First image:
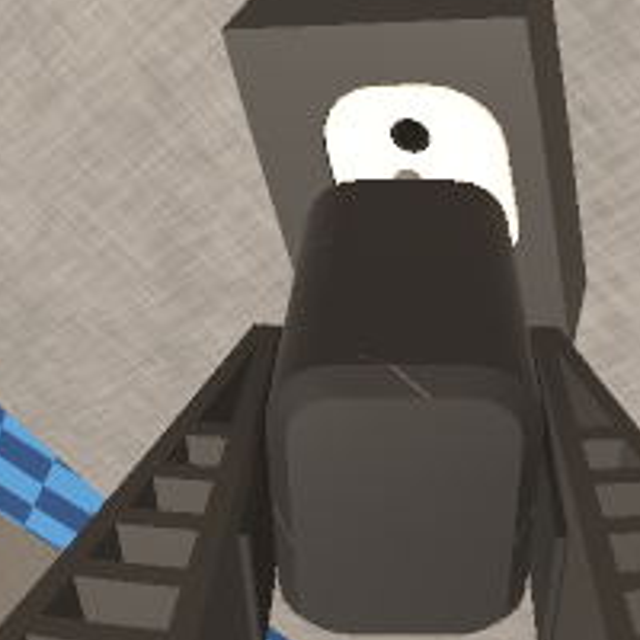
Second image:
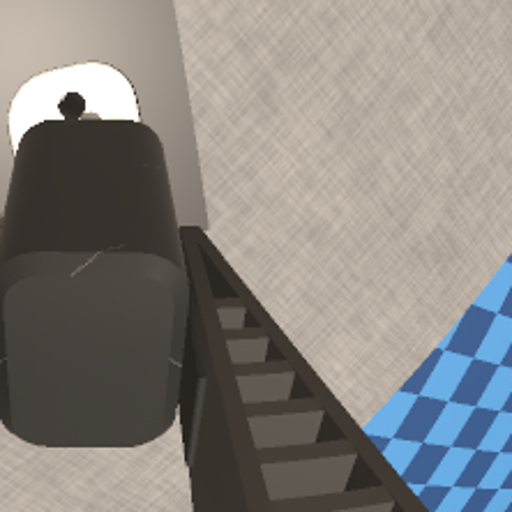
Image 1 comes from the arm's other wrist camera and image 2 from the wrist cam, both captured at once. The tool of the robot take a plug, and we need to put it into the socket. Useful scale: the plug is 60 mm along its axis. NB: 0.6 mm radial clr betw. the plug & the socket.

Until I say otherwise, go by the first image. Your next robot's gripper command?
Tilt the plug's rear end 11° to the left and 17° away from the viewer, pivoting on its leading end. Turn it 9° anticlockwise, as seen from its rear end. Move the plug 1.2 mm to the left. Then guide it straight in.
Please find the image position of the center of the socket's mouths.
[421, 186]
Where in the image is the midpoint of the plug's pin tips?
[406, 239]
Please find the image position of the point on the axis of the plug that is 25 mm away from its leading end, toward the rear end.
[405, 334]
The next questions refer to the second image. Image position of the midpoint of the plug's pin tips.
[90, 162]
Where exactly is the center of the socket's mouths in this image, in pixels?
[80, 146]
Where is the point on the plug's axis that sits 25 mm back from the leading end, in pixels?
[89, 230]
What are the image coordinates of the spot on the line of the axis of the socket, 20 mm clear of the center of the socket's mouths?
[105, 172]
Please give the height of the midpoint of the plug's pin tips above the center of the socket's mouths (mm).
12.9
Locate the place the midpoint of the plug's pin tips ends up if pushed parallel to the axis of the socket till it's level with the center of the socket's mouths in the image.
[74, 146]
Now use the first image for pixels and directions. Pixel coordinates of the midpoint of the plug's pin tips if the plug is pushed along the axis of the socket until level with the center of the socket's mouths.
[428, 188]
